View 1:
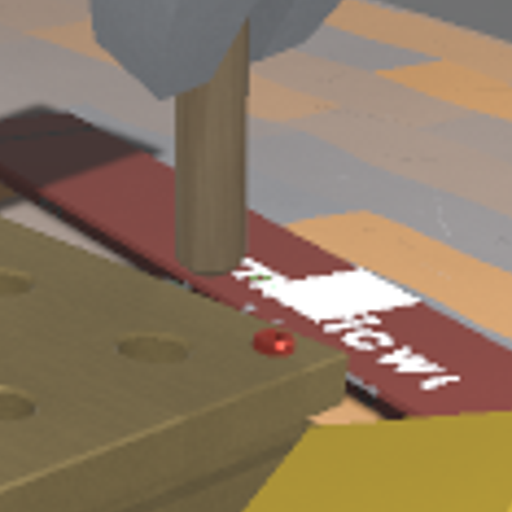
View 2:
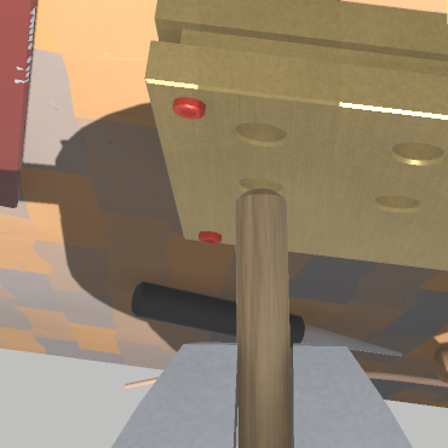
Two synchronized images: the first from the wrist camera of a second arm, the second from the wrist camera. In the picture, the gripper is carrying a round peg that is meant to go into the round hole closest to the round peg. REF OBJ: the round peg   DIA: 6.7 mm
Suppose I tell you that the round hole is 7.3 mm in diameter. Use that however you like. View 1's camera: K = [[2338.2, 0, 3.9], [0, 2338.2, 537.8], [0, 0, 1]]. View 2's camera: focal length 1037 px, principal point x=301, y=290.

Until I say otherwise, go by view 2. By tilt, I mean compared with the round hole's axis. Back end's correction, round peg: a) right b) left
b

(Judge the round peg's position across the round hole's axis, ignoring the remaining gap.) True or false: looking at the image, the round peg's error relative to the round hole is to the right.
True

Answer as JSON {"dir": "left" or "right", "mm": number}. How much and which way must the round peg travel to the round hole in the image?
{"dir": "left", "mm": 1.0}

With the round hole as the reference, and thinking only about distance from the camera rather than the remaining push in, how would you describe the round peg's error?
Closer to the camera than the target

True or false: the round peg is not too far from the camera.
True

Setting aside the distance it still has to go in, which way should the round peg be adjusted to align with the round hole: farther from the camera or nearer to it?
Farther
